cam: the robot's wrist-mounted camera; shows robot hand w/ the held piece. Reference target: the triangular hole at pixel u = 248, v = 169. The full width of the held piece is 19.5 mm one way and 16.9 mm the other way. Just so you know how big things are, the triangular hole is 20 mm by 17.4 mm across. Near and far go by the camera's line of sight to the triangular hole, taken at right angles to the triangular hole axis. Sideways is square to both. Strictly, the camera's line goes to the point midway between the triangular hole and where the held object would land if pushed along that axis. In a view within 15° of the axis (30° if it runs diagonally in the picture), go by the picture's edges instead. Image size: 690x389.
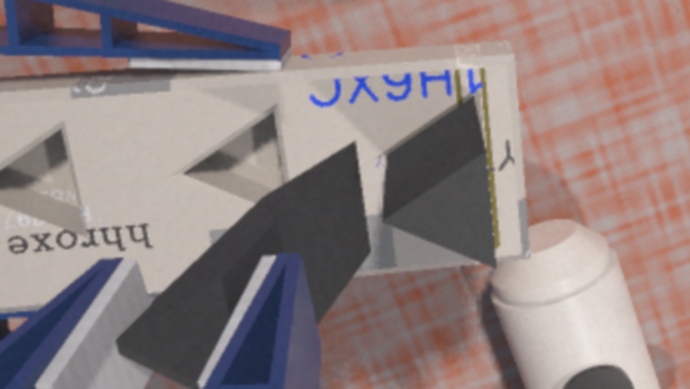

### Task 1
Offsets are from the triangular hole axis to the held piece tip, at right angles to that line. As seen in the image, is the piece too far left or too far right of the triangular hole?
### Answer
Too far right
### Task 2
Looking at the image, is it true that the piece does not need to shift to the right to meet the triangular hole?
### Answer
Yes
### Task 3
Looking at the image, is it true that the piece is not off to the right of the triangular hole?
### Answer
No
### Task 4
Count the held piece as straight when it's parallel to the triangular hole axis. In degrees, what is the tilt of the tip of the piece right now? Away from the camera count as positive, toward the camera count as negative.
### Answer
-10°
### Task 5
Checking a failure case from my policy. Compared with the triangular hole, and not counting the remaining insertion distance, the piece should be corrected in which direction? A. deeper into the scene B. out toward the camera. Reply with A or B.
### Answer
A
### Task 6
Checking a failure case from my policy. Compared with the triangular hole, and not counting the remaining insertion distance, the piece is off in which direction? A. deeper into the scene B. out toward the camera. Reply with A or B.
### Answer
B
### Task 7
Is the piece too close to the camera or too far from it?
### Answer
Too close
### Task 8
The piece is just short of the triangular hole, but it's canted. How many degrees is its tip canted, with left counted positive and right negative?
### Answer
-13°
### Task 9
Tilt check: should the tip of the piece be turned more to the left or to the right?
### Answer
left
